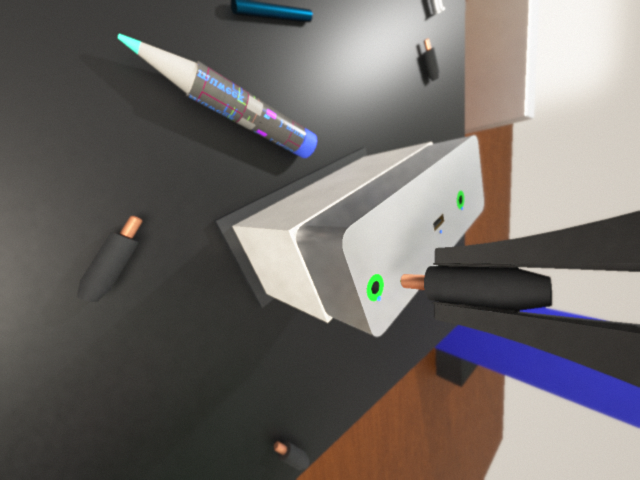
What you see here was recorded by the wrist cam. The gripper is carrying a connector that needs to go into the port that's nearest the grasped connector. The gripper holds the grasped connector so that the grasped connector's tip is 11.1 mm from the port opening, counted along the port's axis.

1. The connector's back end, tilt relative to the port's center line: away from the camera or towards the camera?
away
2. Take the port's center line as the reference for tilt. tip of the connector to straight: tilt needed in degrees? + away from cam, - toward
+2°
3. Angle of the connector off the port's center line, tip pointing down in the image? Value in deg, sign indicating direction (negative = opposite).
+8
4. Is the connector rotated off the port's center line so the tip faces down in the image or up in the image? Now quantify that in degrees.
down, 8°
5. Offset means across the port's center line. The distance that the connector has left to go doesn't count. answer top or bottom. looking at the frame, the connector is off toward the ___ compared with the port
top
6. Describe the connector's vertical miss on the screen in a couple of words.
Too far up
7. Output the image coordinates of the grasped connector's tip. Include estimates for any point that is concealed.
(402, 280)
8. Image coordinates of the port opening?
(375, 287)
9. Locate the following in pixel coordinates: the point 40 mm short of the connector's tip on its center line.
(536, 290)
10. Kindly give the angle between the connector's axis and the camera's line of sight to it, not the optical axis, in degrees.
62°
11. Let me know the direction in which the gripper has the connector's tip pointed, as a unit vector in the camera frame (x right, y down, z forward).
[-0.70, 0.05, 0.71]
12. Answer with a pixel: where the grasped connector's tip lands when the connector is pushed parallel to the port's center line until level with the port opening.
(379, 275)
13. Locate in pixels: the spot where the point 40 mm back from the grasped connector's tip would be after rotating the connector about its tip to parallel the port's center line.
(533, 309)
